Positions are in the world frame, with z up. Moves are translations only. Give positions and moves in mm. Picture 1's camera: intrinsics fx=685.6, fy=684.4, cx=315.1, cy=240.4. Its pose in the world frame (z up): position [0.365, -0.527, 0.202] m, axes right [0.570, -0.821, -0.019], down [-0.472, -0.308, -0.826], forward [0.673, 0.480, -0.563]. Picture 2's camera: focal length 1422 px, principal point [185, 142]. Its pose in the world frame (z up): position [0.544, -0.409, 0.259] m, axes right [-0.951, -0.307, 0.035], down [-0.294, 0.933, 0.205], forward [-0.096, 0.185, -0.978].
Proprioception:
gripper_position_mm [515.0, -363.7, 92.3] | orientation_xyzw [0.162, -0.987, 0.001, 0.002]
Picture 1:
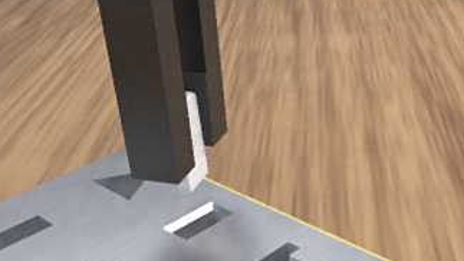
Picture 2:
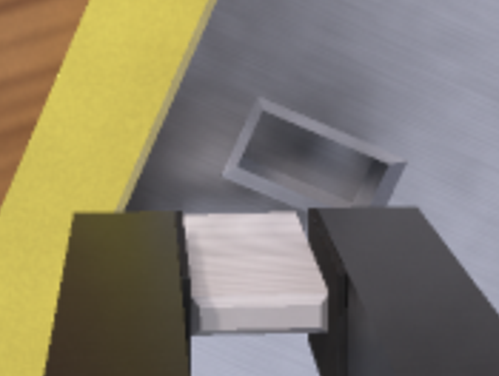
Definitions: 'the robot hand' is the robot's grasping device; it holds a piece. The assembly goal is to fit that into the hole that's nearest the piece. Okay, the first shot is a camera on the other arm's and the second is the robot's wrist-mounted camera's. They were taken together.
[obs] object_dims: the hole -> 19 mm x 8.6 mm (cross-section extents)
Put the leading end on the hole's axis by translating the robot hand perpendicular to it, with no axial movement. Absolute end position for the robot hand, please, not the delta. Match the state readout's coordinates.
[506.4, -372.9, 92.3]
